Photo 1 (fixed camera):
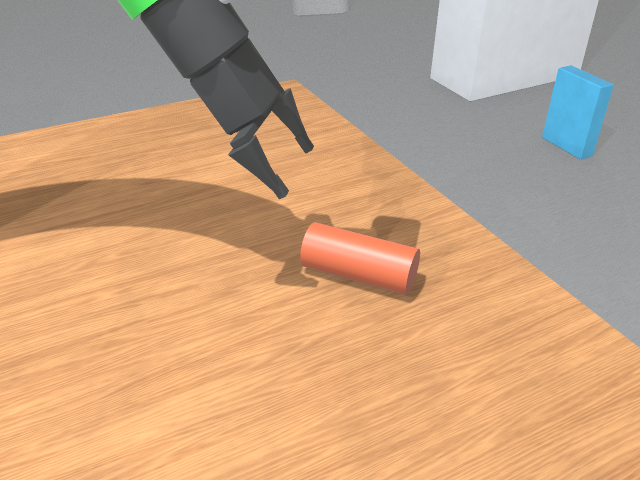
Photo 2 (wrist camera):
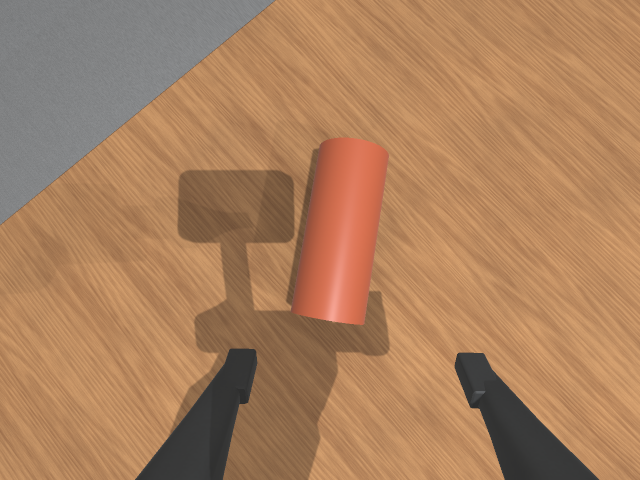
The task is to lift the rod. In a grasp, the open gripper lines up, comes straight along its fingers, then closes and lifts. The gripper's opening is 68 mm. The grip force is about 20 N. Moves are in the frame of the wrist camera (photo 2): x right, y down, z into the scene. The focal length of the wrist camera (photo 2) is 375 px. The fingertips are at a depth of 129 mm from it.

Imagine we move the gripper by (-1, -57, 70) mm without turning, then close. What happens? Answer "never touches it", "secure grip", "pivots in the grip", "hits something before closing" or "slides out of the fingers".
slides out of the fingers

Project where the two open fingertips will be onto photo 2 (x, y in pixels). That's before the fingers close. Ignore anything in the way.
(276, 208) and (405, 209)

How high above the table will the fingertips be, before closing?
40 mm

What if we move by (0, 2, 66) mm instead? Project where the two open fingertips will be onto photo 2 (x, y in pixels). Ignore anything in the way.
(278, 321) and (409, 323)

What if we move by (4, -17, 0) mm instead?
(267, 307) and (465, 310)

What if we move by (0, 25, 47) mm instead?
(273, 377) and (419, 380)

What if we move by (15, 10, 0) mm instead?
(301, 385) and (500, 389)

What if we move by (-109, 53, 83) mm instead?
(90, 403) and (209, 406)

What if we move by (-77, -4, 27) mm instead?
(83, 326) and (245, 328)

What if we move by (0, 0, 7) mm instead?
(261, 350) and (448, 353)
